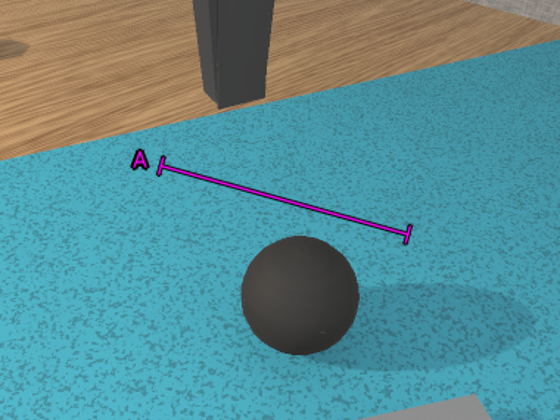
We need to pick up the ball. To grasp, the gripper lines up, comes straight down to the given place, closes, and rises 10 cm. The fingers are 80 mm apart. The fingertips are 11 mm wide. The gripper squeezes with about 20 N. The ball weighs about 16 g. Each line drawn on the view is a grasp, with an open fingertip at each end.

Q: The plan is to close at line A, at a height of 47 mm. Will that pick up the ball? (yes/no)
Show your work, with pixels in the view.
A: Open fingertips: (161, 165) and (407, 234)
Way in: clear.
Between the pads: nothing. They close 10 mm short of it.
Answer: no
